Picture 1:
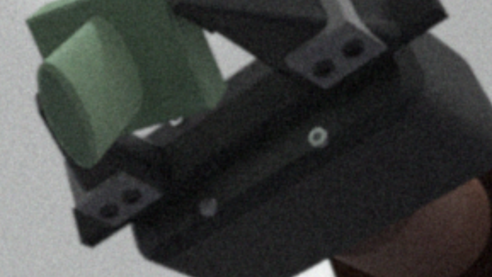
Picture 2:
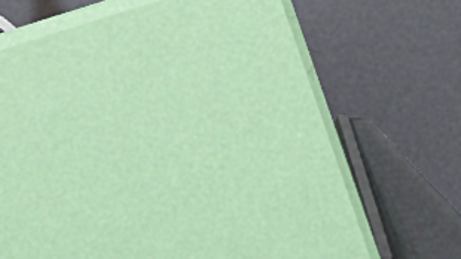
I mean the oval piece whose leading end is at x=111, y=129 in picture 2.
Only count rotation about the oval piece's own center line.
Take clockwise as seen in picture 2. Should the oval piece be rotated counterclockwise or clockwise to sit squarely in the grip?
clockwise

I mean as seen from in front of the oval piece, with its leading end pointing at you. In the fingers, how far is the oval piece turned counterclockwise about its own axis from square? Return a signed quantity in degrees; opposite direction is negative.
-17

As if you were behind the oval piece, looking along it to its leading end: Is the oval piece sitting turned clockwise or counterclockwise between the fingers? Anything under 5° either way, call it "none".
counterclockwise

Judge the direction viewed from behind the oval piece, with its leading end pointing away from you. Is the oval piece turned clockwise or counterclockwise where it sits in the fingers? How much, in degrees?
counterclockwise, 17°
